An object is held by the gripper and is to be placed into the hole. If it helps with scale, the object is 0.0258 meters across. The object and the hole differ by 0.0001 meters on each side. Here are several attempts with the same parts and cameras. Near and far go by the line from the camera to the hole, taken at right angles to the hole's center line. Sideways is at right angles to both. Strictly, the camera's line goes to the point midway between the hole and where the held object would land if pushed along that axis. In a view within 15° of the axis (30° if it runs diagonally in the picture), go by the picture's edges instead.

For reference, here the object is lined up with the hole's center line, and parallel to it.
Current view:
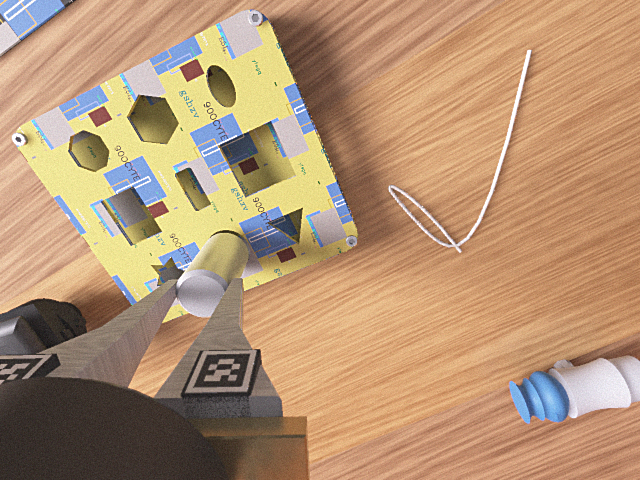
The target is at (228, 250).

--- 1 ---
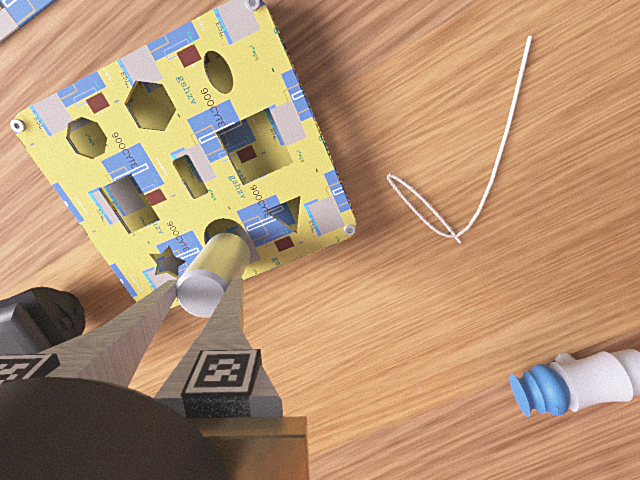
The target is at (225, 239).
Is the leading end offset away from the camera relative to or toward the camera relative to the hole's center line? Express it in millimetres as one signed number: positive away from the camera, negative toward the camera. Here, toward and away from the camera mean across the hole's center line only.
4.2
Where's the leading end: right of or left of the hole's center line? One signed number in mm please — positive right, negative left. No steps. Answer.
5.5
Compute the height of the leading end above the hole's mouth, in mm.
4.2 mm

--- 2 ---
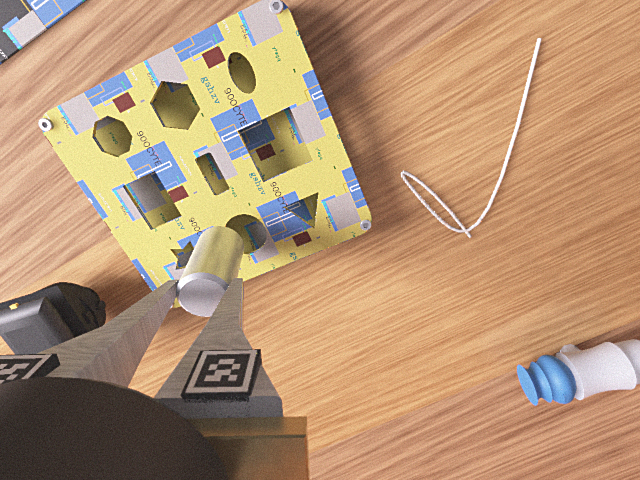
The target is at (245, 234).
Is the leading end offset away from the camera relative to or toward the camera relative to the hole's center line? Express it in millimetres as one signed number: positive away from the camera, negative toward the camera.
7.4
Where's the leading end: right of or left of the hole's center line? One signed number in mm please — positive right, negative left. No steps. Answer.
-9.0
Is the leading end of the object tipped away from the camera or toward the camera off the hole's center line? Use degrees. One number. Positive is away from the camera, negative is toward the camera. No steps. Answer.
-4
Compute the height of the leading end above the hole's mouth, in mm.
11.6 mm

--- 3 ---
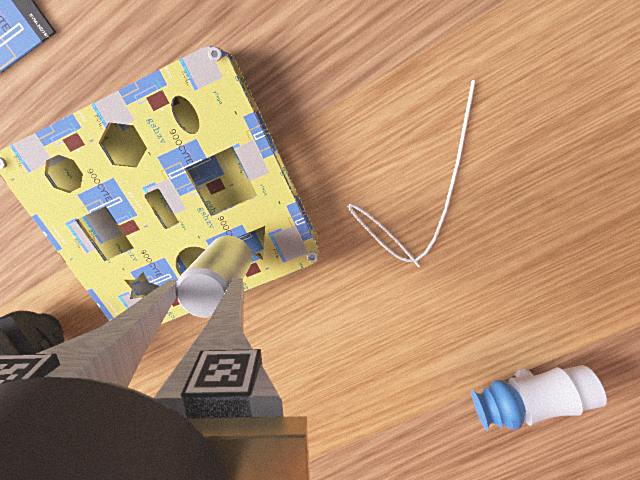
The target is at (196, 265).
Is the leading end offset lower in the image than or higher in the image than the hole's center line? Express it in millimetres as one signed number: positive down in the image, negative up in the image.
-11.8
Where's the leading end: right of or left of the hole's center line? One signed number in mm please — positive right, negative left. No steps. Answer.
25.1
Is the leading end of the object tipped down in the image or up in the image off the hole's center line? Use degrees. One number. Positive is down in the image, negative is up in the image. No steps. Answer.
2
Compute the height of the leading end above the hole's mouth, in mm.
10.9 mm

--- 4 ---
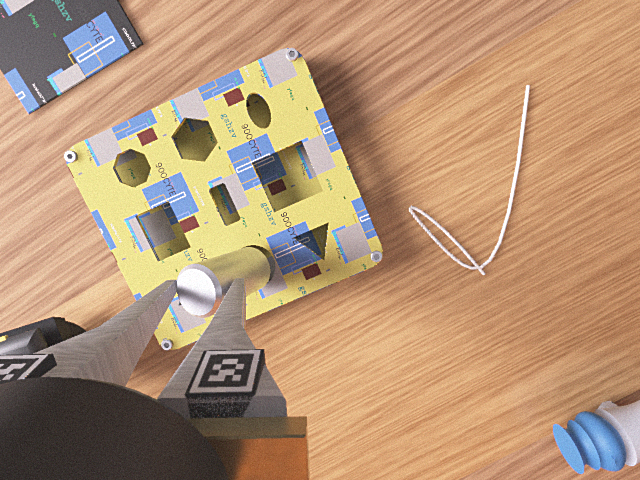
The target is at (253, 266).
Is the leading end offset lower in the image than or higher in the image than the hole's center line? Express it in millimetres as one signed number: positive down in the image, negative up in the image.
0.1
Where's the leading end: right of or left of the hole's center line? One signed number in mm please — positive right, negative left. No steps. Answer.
0.0
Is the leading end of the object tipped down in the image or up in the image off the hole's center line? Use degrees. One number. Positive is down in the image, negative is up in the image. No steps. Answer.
-1
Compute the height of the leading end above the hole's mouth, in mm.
4.0 mm

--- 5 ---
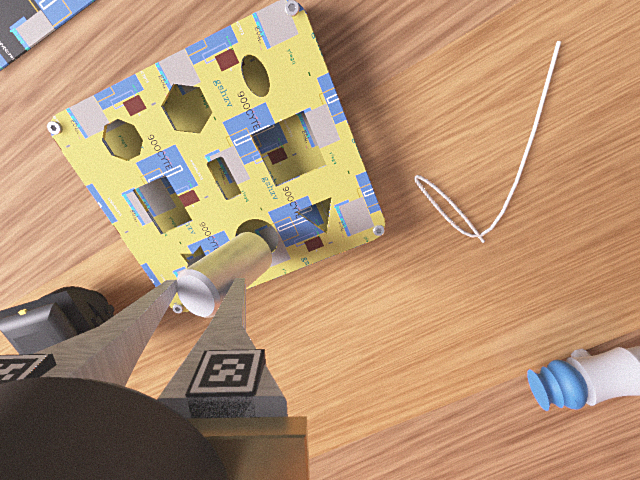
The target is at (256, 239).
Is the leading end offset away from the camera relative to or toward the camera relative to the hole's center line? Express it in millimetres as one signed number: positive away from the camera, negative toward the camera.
2.7
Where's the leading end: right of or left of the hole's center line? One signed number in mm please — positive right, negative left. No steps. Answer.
1.4
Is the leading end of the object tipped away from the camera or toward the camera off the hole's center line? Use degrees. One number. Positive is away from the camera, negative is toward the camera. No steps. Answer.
-12
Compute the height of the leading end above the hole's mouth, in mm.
11.0 mm

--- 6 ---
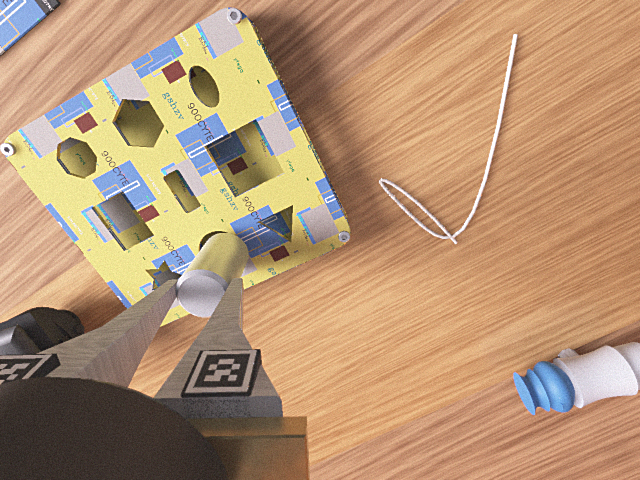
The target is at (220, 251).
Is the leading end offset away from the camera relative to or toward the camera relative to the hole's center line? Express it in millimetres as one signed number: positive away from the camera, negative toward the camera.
-2.4
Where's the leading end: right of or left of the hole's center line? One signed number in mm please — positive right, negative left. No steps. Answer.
3.4
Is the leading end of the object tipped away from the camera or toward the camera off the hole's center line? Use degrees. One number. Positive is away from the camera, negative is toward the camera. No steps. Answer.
0
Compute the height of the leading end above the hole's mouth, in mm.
1.4 mm

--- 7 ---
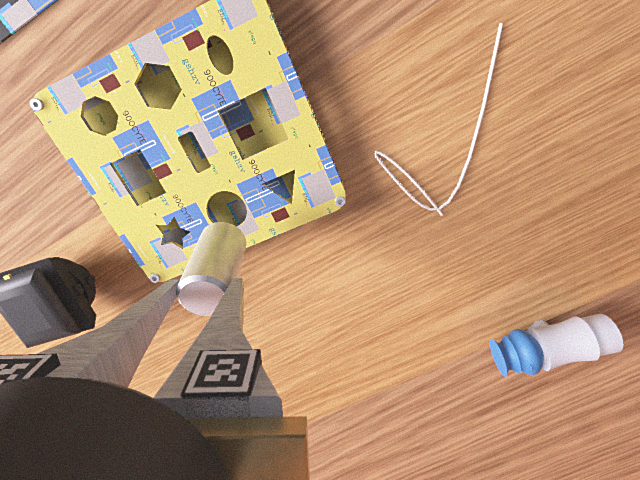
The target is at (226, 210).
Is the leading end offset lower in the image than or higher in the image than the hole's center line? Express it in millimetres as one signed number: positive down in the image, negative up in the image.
8.0
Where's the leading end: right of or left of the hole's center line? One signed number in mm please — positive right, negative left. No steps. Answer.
4.8
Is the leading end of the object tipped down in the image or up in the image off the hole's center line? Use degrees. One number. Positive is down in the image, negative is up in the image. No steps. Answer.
-12
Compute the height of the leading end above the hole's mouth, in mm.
29.2 mm
